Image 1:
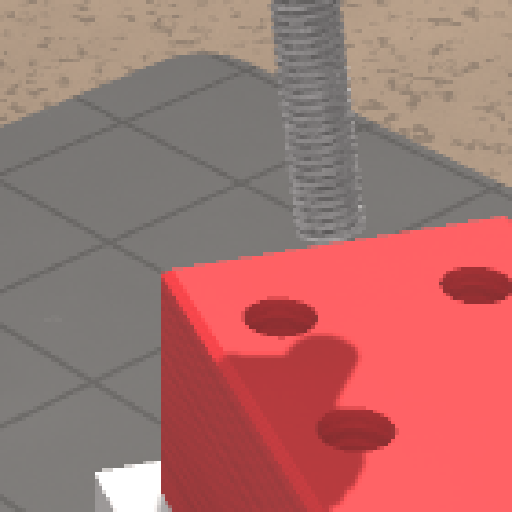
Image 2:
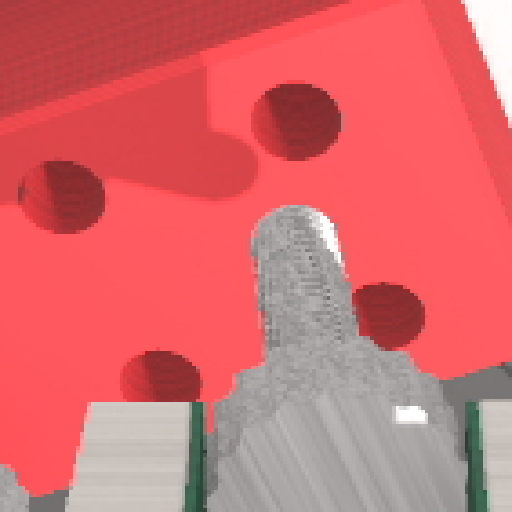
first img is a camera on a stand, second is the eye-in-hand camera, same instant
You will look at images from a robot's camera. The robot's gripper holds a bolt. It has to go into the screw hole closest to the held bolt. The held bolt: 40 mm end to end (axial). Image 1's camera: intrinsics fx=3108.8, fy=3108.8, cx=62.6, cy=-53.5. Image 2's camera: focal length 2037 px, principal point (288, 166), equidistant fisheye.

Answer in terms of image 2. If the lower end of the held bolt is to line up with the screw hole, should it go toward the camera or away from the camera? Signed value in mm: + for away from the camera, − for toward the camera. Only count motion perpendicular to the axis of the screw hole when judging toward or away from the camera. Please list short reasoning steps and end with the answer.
Image 2: leading end at (293, 242), screw hole at (295, 122)
Image 1: leading end at (330, 229), screw hole at (280, 317)
Let g be the gap along the axis, d the offset away from image 2's camera, and s the offset to the right in image 2
s ≈ 0.0 mm
In image 2 it looks 10.6 mm out along the axis: 0.52 g + 0.85 d = 10.6
In image 1 it looks 9.8 mm out along the axis: 0.85 g - 0.02 d + 0.52 s = 9.8
Solving: g = 11.7 mm, d = 5.3 mm
Answer: -5.3
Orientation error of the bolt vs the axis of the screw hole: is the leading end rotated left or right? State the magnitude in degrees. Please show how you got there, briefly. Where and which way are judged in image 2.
Leading end at (293, 242)
30 mm back along its center line: (326, 427)
If it were straight, that would be at (288, 467)
The difference has a component of 37.2 px right
At about 13.14 px/mm, that's 37.2 / 13.14 = 2.8 mm
Its tail end leans asin(2.8 / 30) = 5° that way, so its leading end points left
Answer: Left, 5°
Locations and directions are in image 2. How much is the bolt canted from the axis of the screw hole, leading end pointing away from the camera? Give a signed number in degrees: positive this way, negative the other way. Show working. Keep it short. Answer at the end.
If it were straight, the bolt would be seen about 35° from end-on
It's seen about 28° from end-on
Its tail end leans 35 - 28 = 7° toward the camera, so its leading end points away from the camera
Answer: +7
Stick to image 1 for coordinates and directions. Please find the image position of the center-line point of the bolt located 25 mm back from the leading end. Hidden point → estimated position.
(306, 18)
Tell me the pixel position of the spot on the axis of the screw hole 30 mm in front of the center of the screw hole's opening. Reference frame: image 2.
(291, 320)
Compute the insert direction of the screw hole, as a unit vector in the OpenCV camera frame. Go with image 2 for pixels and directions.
[0.02, -0.54, 0.84]
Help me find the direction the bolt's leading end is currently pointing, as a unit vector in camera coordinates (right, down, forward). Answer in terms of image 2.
[-0.08, -0.43, 0.90]
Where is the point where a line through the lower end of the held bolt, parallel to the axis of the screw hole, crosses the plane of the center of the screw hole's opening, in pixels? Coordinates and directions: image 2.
(295, 171)
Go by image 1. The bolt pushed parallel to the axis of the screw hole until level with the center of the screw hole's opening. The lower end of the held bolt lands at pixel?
(328, 319)
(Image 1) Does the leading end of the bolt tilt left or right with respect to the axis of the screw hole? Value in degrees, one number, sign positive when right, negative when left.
+7
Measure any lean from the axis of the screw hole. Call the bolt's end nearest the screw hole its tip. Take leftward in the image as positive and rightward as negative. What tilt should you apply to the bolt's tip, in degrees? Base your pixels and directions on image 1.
7°
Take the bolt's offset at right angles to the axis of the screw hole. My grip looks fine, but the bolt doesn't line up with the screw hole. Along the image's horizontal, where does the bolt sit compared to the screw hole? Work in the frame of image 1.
To the right of it.
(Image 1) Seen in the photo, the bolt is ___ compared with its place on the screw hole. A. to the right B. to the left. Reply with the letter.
A
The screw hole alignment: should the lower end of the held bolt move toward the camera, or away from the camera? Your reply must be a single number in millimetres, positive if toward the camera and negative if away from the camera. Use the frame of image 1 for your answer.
-0.1
